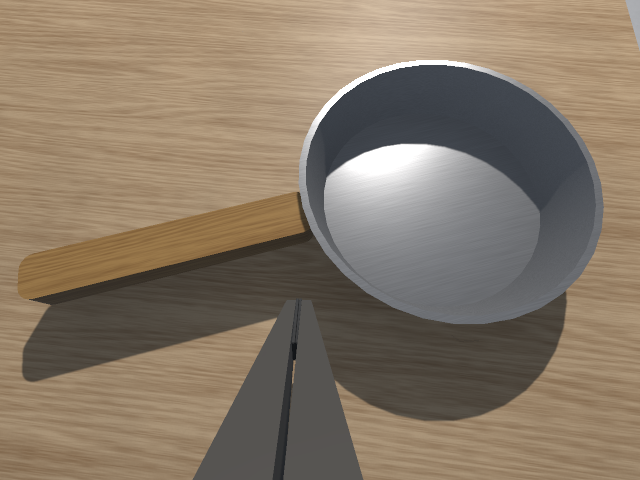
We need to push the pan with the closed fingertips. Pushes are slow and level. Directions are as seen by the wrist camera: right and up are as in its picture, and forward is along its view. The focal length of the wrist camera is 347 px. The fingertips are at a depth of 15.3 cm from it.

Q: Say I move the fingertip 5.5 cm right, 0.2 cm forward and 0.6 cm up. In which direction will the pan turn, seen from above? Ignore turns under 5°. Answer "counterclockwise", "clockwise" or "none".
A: counterclockwise

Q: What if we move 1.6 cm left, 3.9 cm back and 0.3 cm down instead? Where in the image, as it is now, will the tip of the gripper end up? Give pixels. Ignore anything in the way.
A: (243, 340)
